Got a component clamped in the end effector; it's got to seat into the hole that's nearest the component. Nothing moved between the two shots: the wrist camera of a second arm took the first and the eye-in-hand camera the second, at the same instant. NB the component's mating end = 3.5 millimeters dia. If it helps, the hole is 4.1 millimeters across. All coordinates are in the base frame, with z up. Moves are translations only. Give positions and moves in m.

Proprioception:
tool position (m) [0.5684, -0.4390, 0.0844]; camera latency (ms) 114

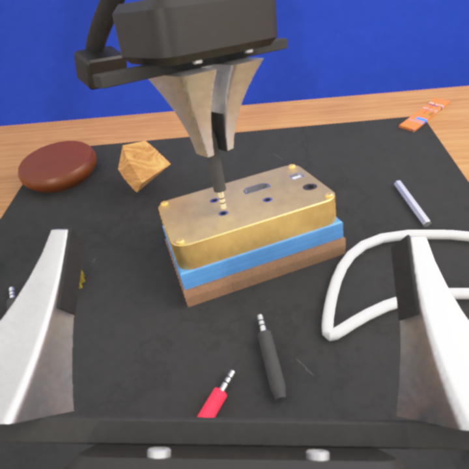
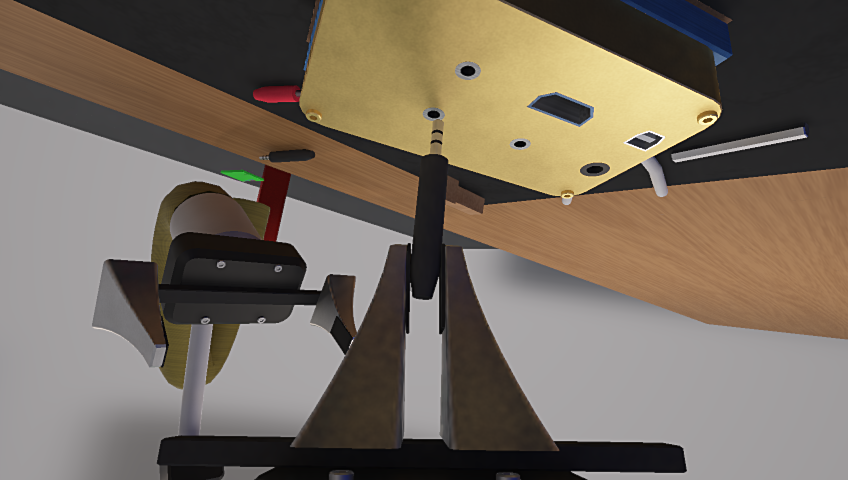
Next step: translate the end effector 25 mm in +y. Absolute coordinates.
[0.5684, -0.4140, 0.0844]
